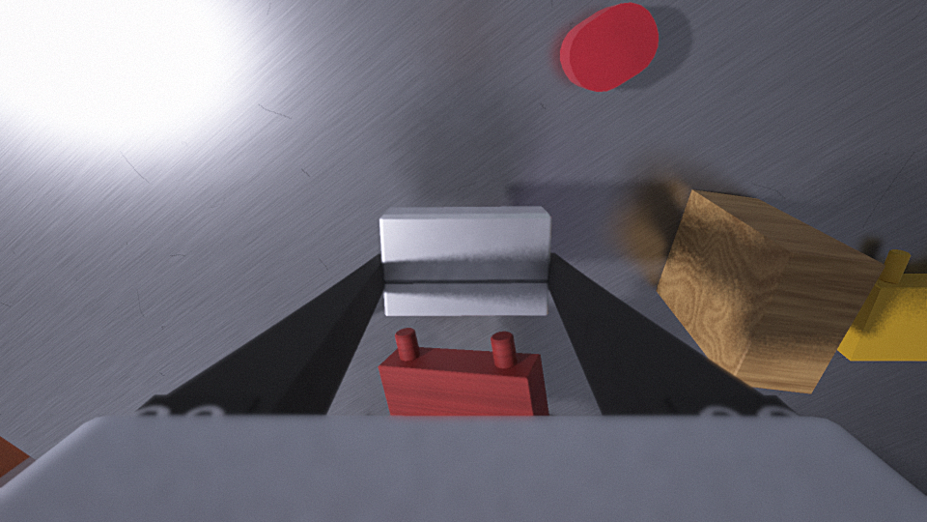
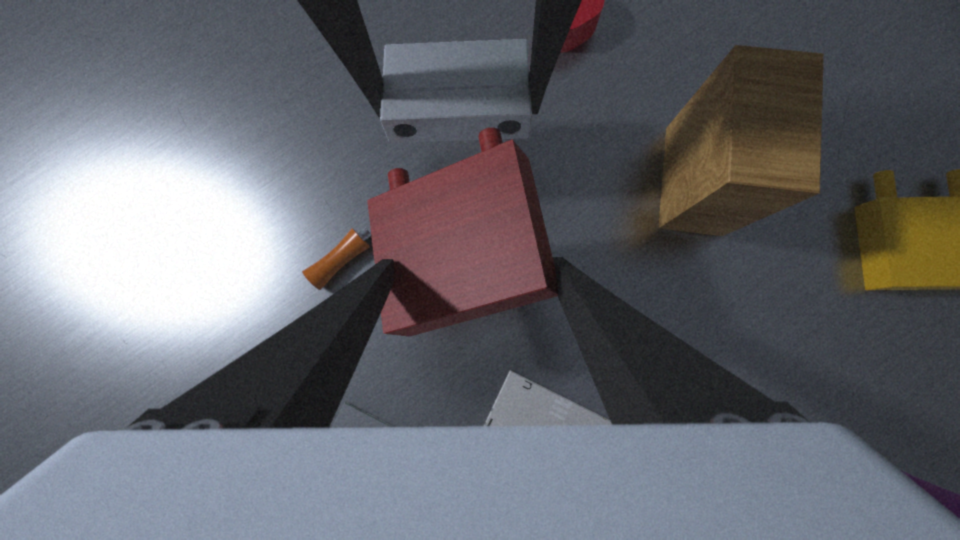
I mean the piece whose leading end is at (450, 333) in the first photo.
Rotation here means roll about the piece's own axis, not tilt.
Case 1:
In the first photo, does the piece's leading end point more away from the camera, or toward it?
Toward
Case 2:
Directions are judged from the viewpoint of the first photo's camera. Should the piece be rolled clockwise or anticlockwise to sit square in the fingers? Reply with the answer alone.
Anticlockwise
